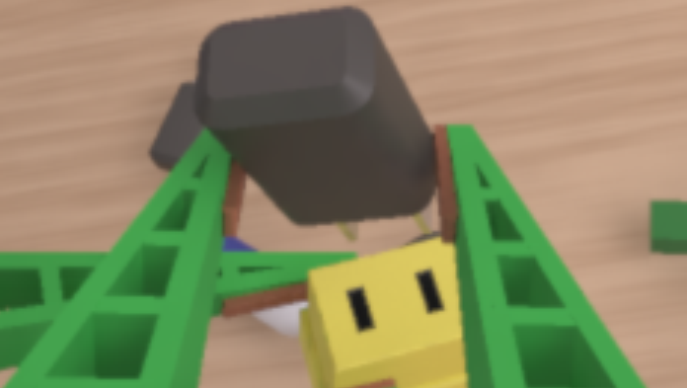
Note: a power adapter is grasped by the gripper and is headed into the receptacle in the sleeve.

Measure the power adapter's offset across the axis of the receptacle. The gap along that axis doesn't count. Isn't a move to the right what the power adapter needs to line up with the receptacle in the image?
Yes
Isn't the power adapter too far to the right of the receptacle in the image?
No
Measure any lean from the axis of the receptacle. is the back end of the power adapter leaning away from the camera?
no
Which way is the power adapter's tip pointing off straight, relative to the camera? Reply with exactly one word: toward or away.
away
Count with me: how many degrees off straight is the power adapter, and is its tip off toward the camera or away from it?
8 degrees, away from the camera.
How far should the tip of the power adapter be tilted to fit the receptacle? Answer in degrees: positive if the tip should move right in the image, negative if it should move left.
-16°
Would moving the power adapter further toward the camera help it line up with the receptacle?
Yes
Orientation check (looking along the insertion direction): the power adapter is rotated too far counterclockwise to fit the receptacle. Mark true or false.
False
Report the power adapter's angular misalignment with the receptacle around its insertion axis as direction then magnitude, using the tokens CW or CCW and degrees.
CW 17
